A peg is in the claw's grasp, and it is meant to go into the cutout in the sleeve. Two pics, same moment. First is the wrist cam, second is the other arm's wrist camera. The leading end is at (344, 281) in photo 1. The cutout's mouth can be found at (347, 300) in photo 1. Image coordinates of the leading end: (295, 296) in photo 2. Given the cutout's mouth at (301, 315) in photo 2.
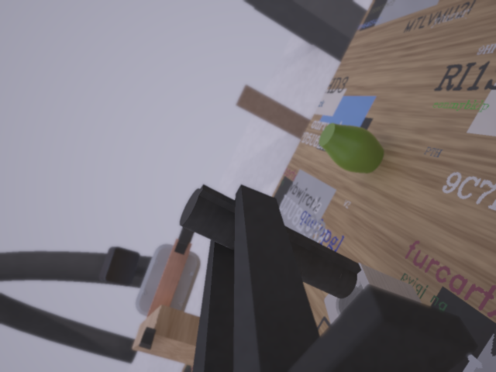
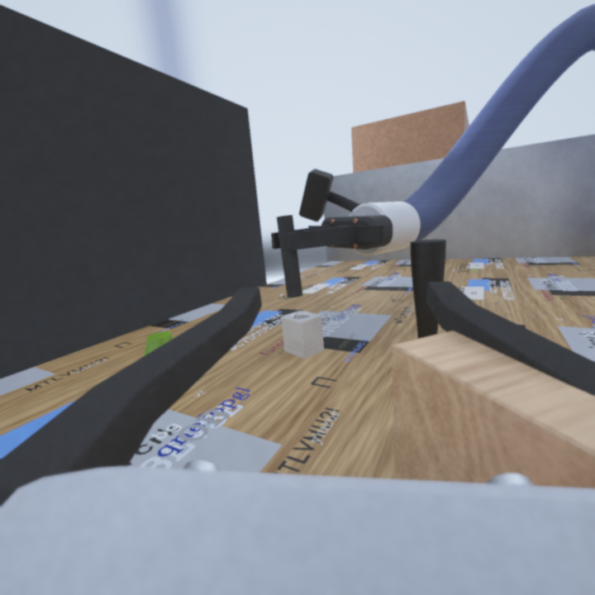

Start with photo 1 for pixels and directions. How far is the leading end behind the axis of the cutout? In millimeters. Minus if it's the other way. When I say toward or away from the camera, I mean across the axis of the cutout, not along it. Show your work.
Photo 1: leading end at (344, 281), cutout at (347, 300)
Photo 2: leading end at (295, 296), cutout at (301, 315)
Let g be the gap along the axis, d the offset away from photo 1's camera, and s the offset downward in photo 1
s ≈ -7.6 mm
In photo 1 it looks 3.7 mm out along the axis: 0.8 g + 0.6 d + 0.02 s = 3.7
In photo 2 it looks 20.1 mm out along the axis: 0.96 g - 0.28 d - 0.06 s = 20.1
Solving: g = 16.1 mm, d = -15.0 mm
=> -15.0
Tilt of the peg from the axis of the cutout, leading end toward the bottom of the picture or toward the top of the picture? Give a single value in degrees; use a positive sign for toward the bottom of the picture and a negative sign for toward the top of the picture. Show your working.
Leading end at (344, 281)
50 mm back along its center line: (250, 236)
If it were straight, that would be at (246, 241)
The difference has a component of 6.5 px toward the top of the picture
At about 2.5 px/mm, that's 6.5 / 2.5 = 2.6 mm
Its tail end leans asin(2.6 / 50) = 3° that way, so its leading end points toward the bottom of the picture
=> +3
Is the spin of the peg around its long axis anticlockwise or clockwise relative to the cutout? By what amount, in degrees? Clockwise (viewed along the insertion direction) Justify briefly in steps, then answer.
Across its leading end, its midline runs from (331, 293) to (358, 268)
Matched to the cutout, that would run from (331, 293) to (358, 268)
So it's rolled about 0°
=> 0°
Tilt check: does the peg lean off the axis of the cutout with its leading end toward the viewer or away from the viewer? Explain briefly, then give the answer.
If it were straight, the peg would be seen about 54° from end-on
It's seen about 52° from end-on
Its tail end leans 54 - 52 = 2° toward the viewer, so its leading end points away from the viewer
=> away
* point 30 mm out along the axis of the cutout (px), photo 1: (297, 281)
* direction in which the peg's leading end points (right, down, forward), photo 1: [0.83, 0.44, 0.33]
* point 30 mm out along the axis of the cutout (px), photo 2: (298, 285)
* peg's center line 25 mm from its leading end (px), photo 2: (291, 271)
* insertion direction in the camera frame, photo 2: [0.08, 0.97, 0.23]
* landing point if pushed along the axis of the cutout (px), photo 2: (296, 311)
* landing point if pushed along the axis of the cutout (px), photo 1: (372, 292)
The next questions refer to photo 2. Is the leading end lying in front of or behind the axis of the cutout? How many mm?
behind, 16.3 mm
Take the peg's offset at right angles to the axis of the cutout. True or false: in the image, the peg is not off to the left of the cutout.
False
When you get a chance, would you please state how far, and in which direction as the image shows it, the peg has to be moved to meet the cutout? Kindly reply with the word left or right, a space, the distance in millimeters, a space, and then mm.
right 4.2 mm
